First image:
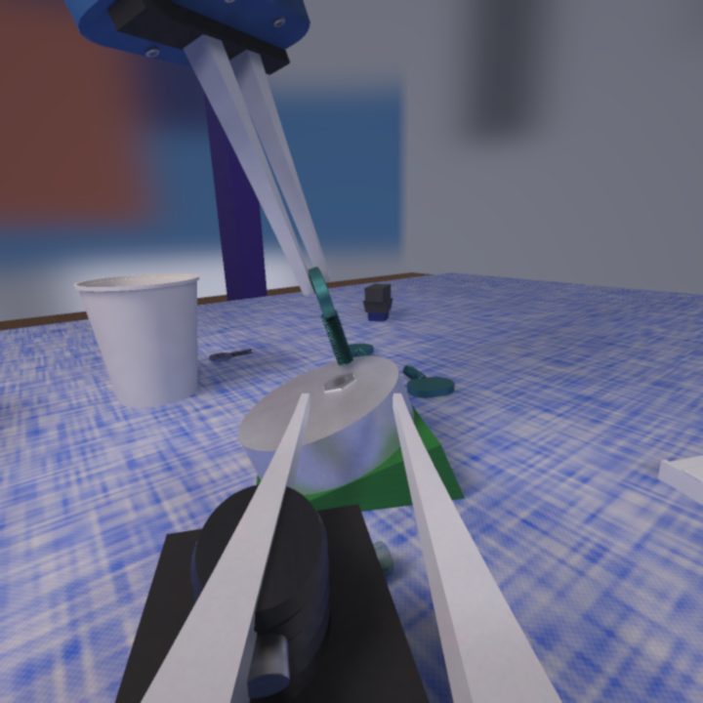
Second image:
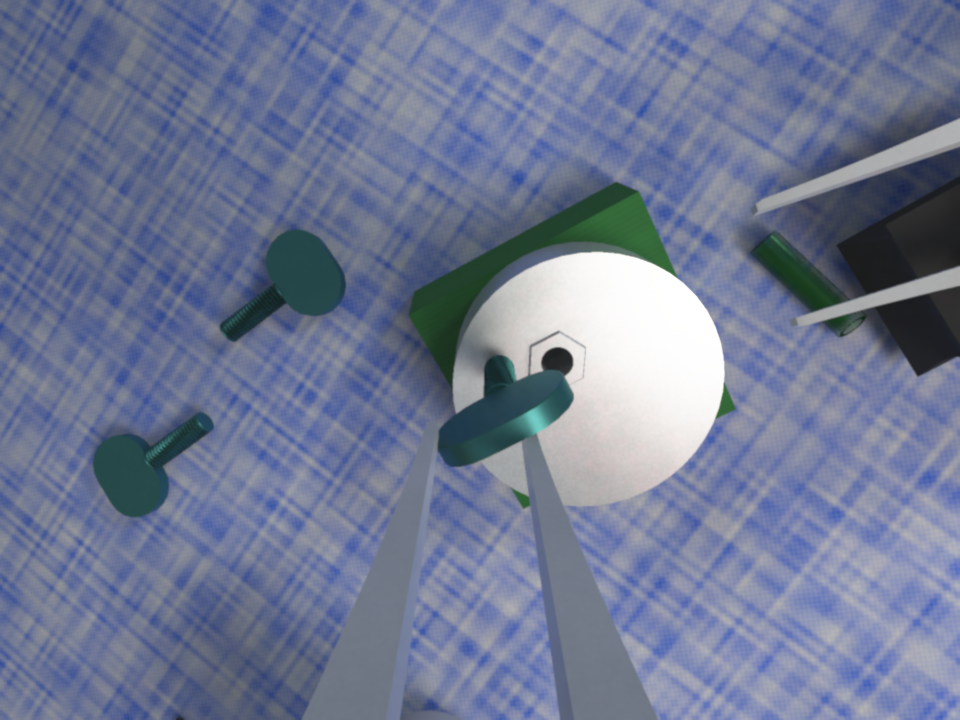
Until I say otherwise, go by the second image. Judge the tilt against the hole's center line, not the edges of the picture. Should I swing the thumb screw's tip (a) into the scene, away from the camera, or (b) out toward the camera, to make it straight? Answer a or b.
b
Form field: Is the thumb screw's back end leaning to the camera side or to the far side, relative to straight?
The back end leans 3° to the camera side.
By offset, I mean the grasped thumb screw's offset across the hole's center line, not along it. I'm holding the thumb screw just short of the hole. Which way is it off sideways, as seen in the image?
Left.
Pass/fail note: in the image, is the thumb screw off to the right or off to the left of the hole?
Off to the left
